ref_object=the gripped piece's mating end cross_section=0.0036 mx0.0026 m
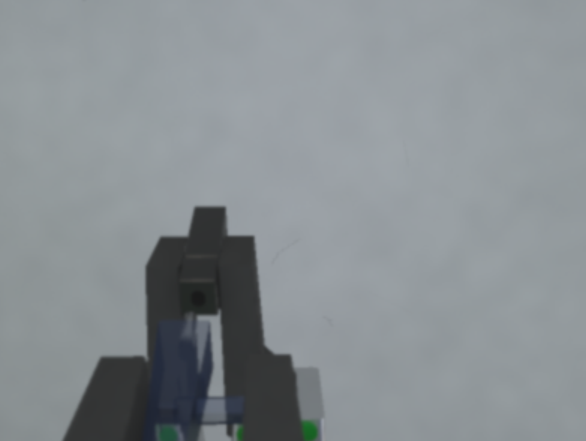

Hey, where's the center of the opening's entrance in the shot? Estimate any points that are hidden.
(198, 298)

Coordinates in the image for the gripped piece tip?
(191, 318)

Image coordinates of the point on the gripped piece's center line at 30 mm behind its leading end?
(174, 415)

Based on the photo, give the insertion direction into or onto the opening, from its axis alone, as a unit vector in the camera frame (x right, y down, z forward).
[-0.03, -0.55, 0.83]

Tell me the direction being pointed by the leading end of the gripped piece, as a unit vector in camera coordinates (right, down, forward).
[-0.03, -0.55, 0.83]

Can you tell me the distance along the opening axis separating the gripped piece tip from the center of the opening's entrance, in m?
0.009 m

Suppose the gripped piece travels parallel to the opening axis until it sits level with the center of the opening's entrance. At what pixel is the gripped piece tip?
(195, 295)

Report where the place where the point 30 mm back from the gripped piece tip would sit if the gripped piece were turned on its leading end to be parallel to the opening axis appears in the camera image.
(174, 415)

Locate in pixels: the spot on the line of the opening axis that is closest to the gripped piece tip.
(194, 322)

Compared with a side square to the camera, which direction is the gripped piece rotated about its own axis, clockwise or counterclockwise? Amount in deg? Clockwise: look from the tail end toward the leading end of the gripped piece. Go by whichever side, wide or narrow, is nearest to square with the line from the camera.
counterclockwise, 13°

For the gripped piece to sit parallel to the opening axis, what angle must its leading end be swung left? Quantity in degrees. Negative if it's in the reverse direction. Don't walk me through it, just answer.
0
